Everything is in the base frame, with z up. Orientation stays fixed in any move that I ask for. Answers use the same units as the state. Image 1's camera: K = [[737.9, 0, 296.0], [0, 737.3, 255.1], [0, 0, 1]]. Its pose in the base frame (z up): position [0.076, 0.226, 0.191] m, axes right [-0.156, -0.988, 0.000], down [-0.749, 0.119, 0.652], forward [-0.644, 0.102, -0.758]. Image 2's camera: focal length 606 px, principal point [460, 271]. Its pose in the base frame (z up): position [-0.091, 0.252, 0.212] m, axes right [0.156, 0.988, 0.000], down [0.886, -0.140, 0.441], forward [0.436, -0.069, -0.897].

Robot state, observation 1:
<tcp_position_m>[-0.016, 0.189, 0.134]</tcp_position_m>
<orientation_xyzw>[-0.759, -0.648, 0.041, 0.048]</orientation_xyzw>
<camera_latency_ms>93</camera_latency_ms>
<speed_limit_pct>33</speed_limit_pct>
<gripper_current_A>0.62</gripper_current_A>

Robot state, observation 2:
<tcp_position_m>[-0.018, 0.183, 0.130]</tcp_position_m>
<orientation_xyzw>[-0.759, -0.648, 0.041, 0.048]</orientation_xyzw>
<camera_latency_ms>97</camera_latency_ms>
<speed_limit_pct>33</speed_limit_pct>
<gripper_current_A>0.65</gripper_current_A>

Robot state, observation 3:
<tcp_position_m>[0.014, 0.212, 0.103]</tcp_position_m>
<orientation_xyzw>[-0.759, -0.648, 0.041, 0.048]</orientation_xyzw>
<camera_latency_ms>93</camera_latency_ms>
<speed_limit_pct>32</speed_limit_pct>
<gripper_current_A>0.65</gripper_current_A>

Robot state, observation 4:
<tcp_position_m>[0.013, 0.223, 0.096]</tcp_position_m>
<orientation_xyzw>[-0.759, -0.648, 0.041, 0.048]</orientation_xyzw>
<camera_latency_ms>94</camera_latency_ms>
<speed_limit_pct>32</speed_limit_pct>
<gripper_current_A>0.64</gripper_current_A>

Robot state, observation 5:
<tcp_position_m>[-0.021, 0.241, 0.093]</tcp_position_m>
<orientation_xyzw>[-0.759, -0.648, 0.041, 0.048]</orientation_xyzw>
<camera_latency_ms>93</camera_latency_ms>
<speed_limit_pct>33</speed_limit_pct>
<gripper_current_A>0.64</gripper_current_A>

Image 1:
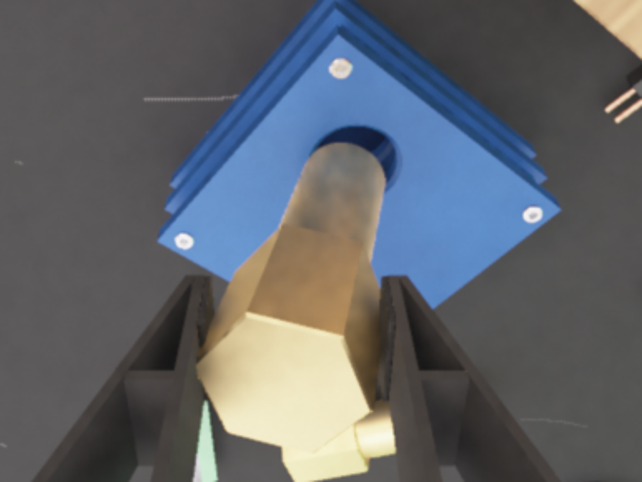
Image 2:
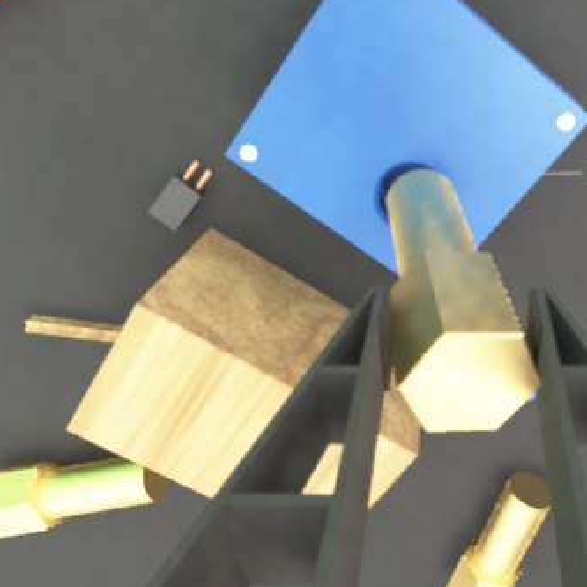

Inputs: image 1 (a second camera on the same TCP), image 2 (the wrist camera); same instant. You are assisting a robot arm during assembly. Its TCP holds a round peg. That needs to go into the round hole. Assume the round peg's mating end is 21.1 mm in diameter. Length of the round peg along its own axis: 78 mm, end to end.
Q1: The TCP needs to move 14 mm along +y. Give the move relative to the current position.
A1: [0.000, 0.014, 0.000]
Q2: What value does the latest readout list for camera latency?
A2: 93 ms
